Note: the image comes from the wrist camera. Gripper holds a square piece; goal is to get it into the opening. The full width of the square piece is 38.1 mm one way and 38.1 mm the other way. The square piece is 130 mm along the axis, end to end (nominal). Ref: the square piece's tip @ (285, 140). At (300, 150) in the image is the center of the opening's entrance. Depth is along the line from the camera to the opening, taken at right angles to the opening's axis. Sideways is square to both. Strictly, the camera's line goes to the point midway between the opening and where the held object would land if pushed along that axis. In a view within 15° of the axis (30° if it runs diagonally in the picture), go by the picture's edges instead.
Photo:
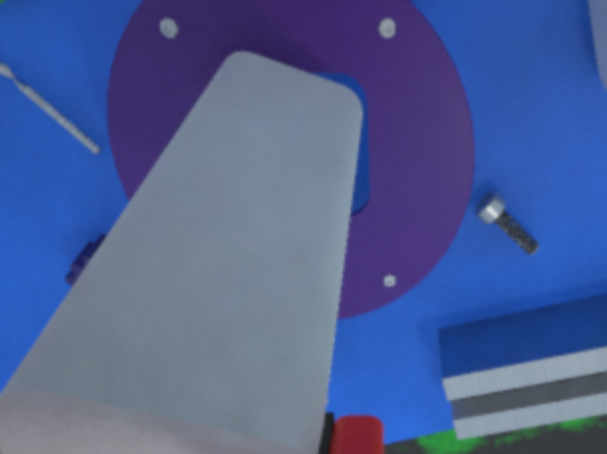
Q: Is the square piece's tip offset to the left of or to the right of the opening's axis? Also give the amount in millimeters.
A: left, 4.7 mm
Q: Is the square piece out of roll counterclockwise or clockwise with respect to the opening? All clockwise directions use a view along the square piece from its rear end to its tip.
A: clockwise
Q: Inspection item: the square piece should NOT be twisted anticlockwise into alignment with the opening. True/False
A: False
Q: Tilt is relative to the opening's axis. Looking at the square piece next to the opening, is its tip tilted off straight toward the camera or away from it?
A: Its tip is tilted off toward the camera.
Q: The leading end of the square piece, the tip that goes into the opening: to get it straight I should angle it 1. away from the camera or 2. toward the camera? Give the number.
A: 1
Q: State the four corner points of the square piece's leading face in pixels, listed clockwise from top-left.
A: (228, 48), (363, 96), (332, 216), (214, 180)
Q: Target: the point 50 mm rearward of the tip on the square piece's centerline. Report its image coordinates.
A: (255, 227)
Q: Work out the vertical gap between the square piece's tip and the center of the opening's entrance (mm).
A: 1.0 mm
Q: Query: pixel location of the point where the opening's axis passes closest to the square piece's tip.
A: (299, 151)
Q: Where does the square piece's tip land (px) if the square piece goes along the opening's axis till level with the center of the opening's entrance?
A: (285, 139)
